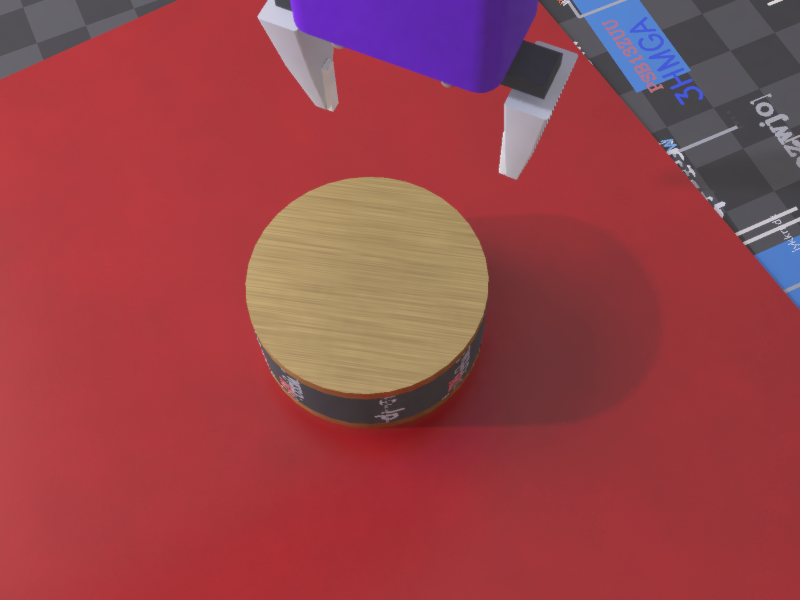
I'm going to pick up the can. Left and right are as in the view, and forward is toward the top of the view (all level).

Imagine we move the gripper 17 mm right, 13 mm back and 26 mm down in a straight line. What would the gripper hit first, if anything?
Nothing
